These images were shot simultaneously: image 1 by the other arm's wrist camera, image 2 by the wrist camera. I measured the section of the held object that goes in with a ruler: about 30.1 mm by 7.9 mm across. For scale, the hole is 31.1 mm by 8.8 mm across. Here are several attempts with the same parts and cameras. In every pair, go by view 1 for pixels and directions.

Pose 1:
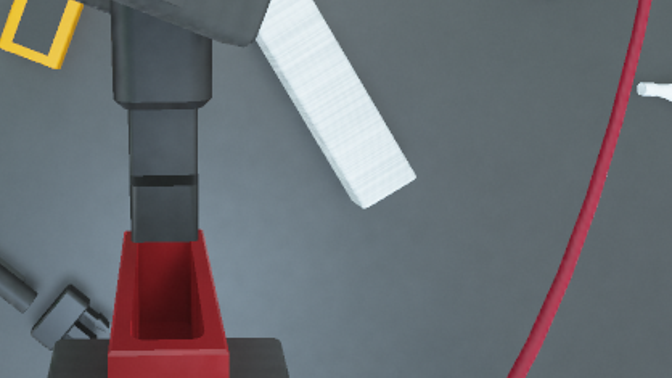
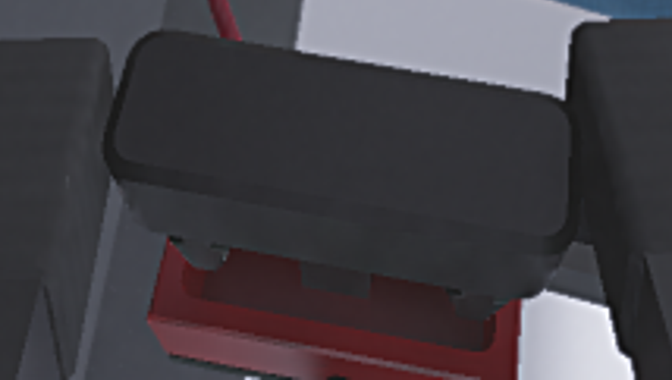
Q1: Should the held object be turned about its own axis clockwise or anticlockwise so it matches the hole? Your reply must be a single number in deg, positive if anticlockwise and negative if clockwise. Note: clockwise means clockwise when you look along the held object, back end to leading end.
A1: 0

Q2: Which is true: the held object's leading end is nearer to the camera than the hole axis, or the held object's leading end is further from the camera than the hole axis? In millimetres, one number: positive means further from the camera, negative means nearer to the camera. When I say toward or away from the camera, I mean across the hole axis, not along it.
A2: 0

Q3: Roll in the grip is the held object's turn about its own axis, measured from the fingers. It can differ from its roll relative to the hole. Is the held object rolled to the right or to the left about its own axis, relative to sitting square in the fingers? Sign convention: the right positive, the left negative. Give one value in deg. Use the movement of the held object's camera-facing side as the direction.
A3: -11

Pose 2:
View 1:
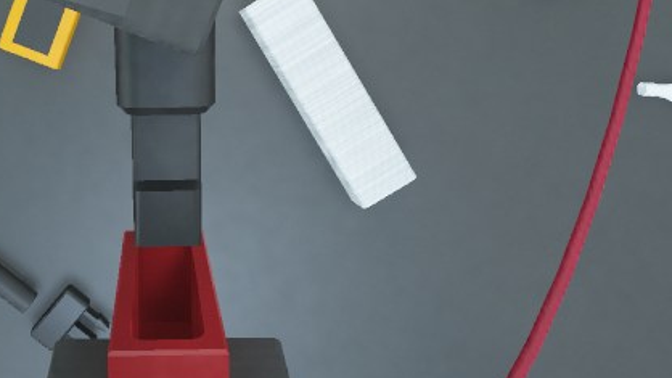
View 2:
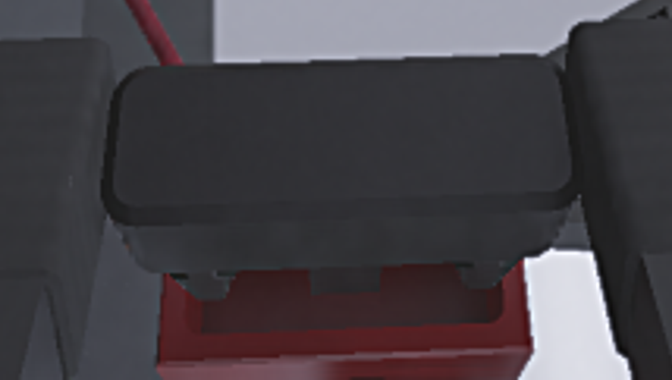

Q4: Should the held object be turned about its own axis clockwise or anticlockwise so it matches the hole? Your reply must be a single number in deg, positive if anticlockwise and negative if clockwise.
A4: 0

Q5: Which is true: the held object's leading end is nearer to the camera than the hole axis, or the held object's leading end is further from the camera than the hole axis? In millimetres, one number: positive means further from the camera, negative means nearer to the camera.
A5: 0

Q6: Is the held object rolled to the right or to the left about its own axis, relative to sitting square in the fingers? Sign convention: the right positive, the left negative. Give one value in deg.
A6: 0

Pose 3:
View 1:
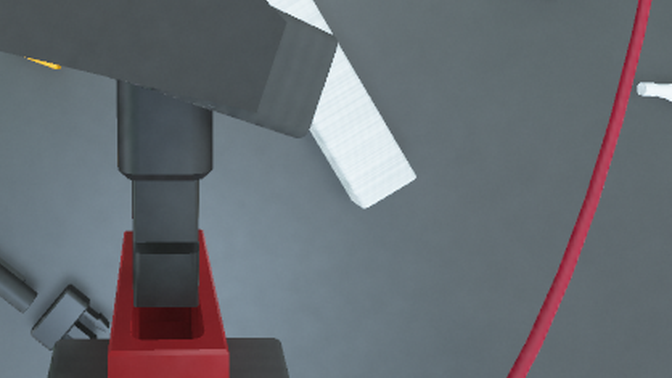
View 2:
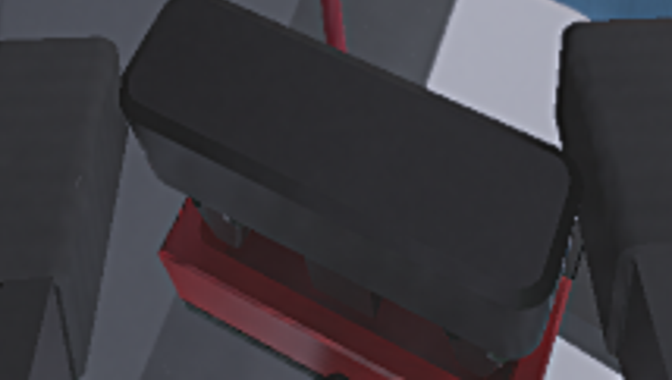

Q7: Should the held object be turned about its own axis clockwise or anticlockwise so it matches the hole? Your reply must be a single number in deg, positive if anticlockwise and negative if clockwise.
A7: 1

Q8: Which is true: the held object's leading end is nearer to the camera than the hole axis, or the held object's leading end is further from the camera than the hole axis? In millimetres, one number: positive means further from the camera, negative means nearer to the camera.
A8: 0

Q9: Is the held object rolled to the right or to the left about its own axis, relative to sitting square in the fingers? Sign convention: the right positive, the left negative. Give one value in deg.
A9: -27

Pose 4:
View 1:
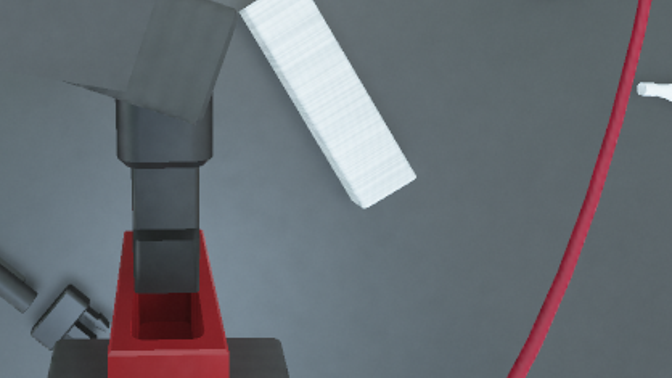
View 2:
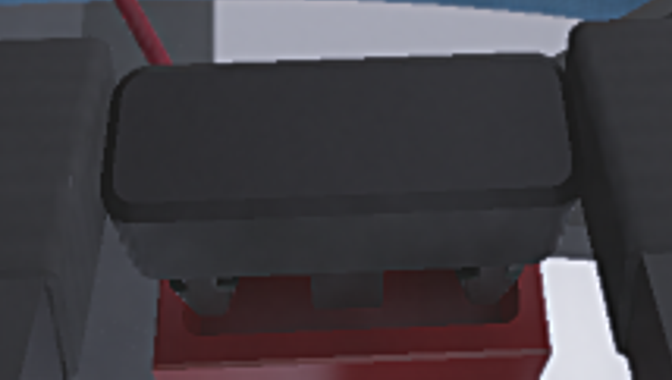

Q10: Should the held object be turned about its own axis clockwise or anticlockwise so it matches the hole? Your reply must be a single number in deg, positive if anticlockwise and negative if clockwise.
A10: 0

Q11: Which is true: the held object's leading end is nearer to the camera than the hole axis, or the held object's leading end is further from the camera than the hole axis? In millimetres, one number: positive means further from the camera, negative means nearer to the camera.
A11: 0

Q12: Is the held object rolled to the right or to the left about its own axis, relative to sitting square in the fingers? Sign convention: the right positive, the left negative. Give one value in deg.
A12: 0

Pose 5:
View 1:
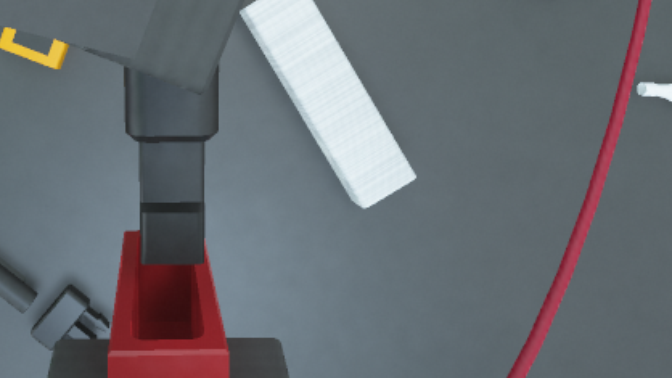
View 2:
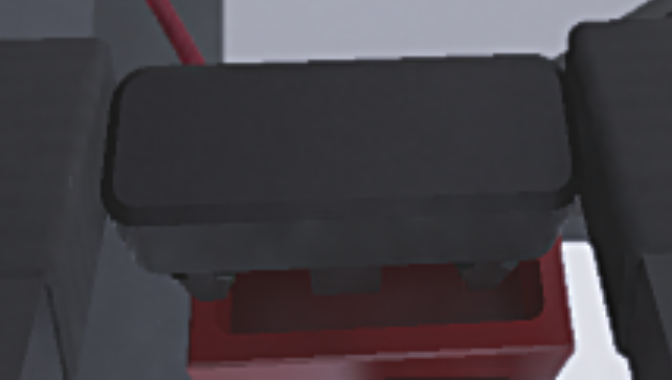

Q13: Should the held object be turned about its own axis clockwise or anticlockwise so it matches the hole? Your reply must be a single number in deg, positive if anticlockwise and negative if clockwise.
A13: 0

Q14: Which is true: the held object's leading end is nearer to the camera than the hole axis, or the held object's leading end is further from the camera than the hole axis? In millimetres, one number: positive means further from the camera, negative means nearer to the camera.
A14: 3

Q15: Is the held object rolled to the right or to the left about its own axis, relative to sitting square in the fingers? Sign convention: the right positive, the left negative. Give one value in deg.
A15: 0

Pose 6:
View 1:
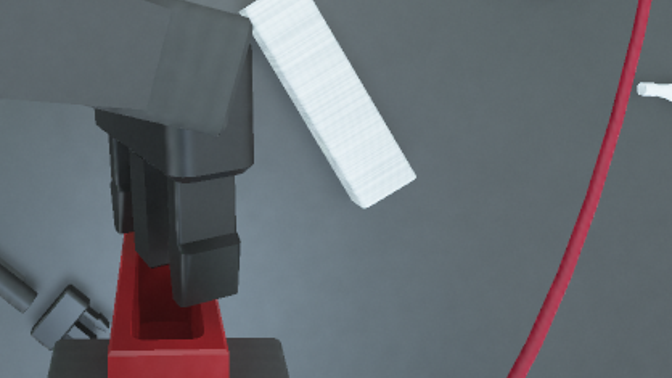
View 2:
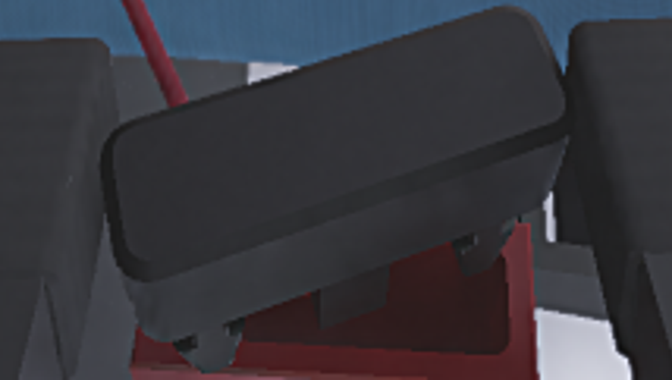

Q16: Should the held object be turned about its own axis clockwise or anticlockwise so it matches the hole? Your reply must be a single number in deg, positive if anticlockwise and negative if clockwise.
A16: -21

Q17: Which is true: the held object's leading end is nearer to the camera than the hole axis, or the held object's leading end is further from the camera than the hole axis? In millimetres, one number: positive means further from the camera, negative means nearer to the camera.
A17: 0

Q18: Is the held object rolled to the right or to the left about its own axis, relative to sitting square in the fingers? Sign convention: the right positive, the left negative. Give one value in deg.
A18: 16
